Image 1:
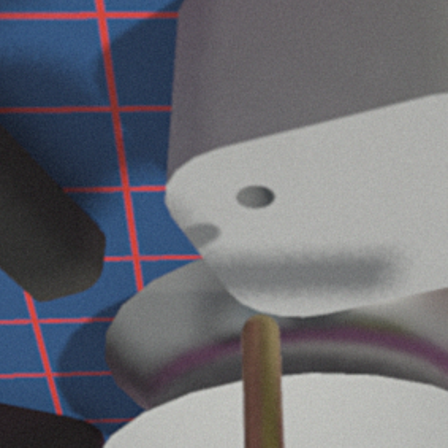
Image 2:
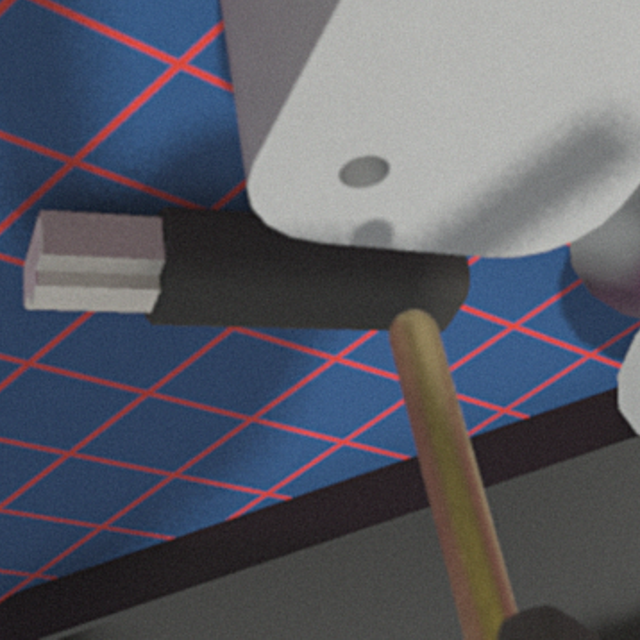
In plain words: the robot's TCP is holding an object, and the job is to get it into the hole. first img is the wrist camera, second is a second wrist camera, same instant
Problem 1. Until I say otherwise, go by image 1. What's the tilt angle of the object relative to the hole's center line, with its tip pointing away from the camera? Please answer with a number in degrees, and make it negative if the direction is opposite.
-1
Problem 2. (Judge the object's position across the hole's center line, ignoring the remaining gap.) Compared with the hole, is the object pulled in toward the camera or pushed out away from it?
Pushed out
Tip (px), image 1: [259, 316]
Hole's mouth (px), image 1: [255, 197]
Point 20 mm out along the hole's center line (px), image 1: [255, 342]
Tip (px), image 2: [408, 314]
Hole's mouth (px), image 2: [364, 172]
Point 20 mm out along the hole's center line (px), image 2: [403, 353]
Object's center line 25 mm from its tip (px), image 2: [480, 587]
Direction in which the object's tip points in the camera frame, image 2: [-0.27, -0.74, 0.62]
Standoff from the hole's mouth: 16.0 mm
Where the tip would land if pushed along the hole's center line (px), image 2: [377, 173]
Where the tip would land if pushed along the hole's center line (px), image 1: [260, 202]
